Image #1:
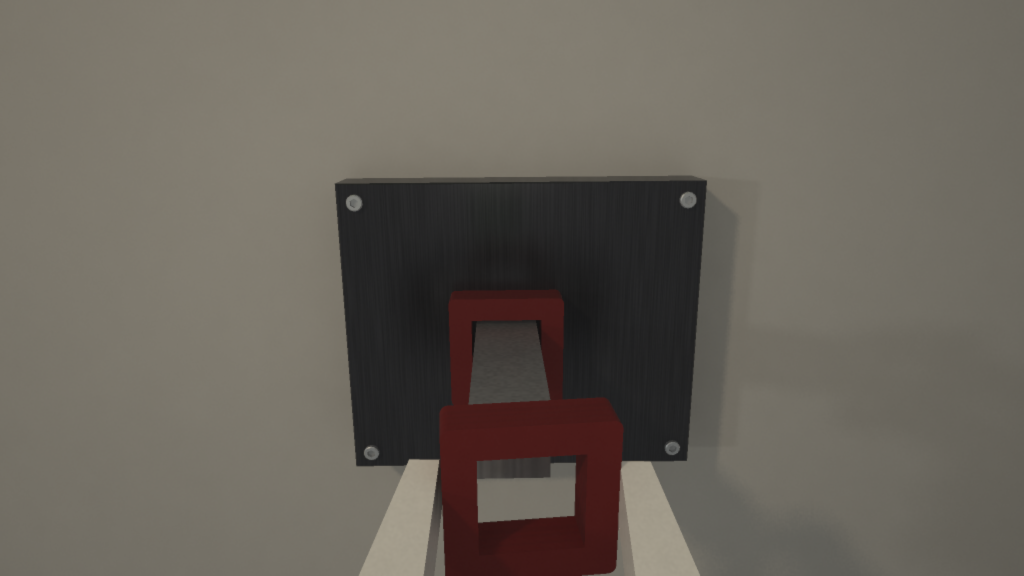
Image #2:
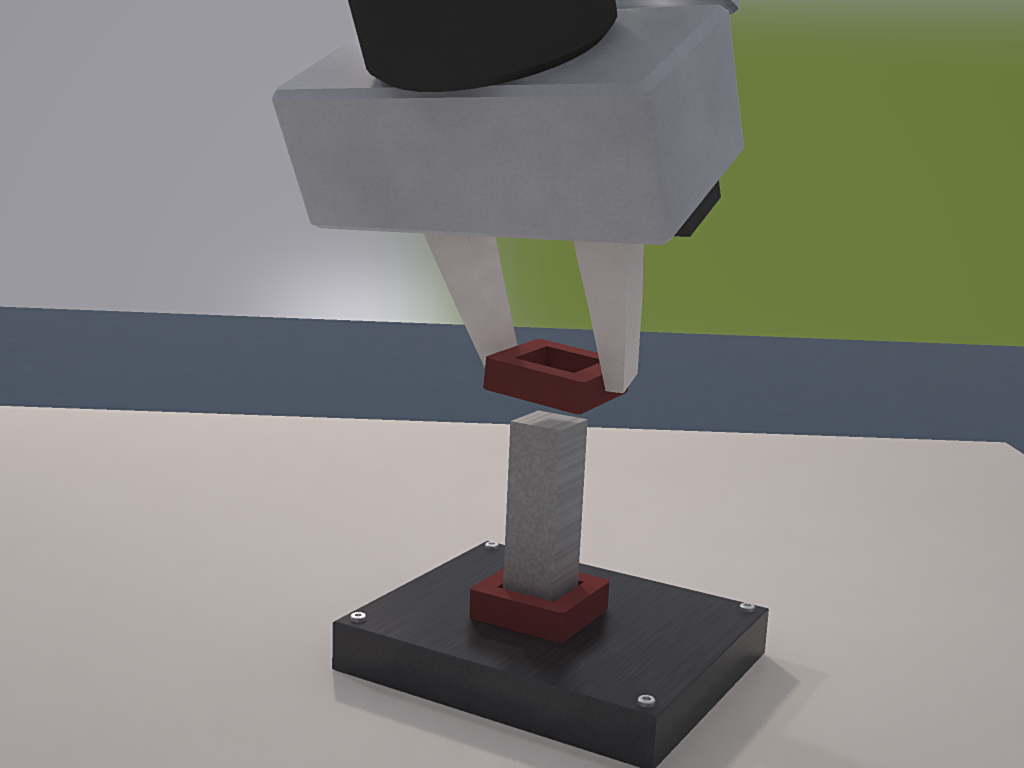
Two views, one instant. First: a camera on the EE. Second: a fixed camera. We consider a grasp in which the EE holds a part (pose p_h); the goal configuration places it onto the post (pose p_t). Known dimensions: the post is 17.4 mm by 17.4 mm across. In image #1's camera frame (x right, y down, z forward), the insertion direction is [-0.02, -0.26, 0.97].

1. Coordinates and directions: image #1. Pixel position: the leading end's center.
x=525, y=475
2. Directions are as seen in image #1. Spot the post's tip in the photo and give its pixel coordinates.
x=510, y=442
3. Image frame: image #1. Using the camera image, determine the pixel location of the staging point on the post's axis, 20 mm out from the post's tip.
x=512, y=495
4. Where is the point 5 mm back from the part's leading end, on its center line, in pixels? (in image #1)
x=528, y=490
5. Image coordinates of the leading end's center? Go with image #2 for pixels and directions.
x=556, y=390
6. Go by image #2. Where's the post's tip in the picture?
x=549, y=420
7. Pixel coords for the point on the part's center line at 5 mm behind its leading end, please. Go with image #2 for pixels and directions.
x=558, y=374
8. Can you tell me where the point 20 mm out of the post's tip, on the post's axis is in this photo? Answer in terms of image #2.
x=552, y=355
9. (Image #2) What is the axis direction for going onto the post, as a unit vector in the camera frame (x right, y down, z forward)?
[-0.04, 0.98, 0.22]
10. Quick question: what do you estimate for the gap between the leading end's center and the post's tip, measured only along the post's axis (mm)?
10.1
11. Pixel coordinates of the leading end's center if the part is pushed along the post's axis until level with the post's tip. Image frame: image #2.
x=554, y=423
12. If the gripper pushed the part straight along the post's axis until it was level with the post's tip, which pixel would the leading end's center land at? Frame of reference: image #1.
x=523, y=450
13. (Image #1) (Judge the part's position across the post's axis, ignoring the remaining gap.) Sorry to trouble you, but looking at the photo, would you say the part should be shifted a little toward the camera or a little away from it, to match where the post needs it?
toward
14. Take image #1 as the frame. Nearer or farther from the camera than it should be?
farther
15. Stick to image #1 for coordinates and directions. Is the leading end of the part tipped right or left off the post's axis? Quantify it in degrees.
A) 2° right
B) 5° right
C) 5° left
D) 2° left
C
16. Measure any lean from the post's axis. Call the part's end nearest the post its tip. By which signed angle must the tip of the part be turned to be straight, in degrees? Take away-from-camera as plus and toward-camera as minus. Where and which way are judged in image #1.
+2°
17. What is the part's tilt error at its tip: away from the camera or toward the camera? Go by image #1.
The tip is off by 2° toward the camera.
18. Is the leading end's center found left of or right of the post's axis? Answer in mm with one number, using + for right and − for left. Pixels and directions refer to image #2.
1.6
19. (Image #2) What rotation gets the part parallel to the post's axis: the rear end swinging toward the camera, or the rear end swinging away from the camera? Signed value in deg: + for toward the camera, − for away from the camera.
-4
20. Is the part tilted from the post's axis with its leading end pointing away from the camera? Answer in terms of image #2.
yes
